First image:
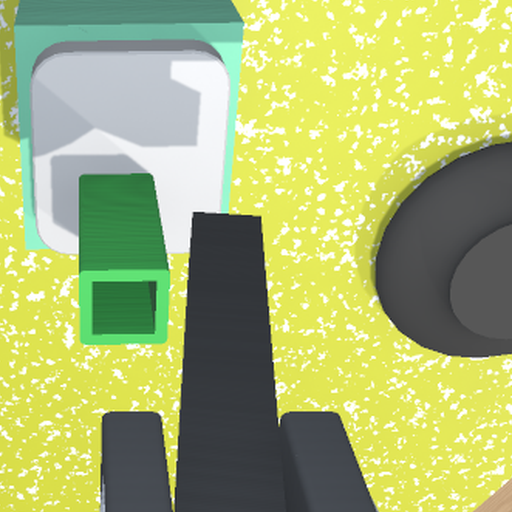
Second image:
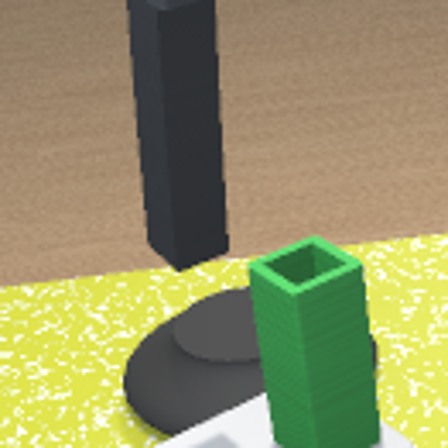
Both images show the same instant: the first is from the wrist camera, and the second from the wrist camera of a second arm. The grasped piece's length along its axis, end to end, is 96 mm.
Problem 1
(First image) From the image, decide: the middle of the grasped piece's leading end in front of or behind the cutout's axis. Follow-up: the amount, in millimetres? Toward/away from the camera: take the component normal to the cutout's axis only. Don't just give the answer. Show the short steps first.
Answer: The first image: tip at (223, 240), cutout at (124, 308)
The second image: tip at (188, 251), cutout at (304, 263)
Let g be the gap along the axis, d the offset away from the first image's camera, and s the offset to the right in the first image
s ≈ 25.0 mm
In the first image it looks -13.2 mm out along the axis: 0.56 g + 0.82 d - 0.09 s = -13.2
In the second image it looks 6.3 mm out along the axis: 0.88 g + 0.32 d + 0.35 s = 6.3
Solving: g = 2.8 mm, d = -15.2 mm
Final answer: In front, 15.2 mm
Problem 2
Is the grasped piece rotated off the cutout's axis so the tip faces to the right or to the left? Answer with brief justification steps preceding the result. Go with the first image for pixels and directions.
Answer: Tip at (223, 240)
50 mm back along its center line: (224, 382)
If it were straight, that would be at (264, 383)
The difference has a component of 39.5 px to the left
At about 5.84 px/mm, that's 39.5 / 5.84 = 6.8 mm
Its rear end leans asin(6.8 / 50) = 8° that way, so its tip points to the right
Final answer: Right
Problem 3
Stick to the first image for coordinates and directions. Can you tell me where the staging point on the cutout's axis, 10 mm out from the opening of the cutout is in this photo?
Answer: (126, 333)
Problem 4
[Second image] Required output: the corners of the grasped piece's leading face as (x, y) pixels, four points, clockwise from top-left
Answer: (154, 248), (197, 231), (223, 254), (179, 272)
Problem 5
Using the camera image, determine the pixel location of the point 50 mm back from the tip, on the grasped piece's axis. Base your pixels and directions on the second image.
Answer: (174, 67)
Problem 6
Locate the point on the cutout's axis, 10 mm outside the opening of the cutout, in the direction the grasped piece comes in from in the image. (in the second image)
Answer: (300, 226)
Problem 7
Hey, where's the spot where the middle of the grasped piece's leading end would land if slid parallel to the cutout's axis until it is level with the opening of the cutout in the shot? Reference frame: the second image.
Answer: (190, 261)
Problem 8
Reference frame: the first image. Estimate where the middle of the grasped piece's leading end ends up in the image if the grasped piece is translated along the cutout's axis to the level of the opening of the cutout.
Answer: (222, 234)
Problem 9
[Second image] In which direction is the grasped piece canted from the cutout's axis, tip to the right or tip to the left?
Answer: Left
